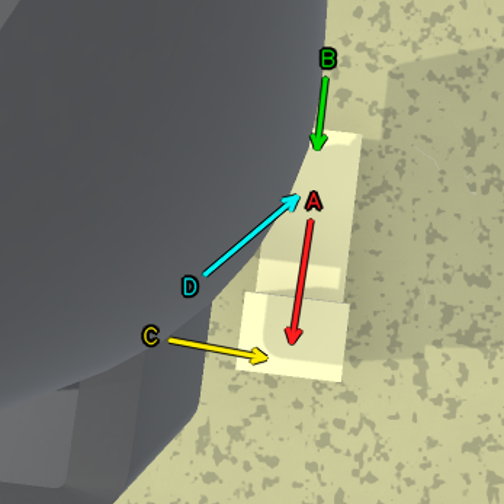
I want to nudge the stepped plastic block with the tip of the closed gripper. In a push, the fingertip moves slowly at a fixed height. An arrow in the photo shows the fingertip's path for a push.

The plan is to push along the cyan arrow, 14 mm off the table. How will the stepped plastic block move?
It slides, and turns clockwise by about 25° (seen from above).
